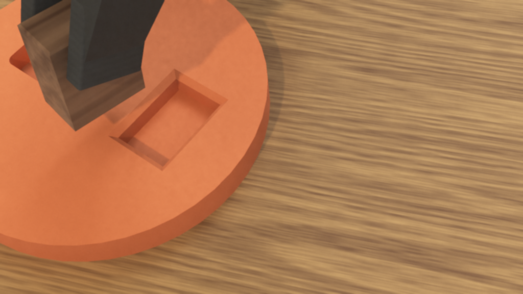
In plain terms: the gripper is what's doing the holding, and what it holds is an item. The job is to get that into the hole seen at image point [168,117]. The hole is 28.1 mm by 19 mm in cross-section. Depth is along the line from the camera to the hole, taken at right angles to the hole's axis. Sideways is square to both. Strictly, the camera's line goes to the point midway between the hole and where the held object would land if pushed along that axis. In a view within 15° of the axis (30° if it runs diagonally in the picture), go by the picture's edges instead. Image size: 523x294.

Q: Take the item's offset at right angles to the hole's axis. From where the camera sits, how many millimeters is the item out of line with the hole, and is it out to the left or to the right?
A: 18.3 mm, to the left

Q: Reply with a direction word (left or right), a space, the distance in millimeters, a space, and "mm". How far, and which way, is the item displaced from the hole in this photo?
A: left 18.3 mm

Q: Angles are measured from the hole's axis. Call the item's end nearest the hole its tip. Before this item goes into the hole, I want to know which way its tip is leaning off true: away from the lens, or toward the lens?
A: Toward the lens

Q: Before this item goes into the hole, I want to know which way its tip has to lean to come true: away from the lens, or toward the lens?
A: Away from the lens

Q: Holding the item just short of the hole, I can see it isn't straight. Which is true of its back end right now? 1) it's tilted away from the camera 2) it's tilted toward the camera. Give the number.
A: 1

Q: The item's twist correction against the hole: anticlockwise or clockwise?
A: The twist correction is anticlockwise.

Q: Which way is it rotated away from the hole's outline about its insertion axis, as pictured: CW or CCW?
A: CW

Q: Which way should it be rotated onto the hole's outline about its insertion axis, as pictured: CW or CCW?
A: CCW

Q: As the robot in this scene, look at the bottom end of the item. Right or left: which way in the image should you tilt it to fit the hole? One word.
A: right

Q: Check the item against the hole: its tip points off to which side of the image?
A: Left
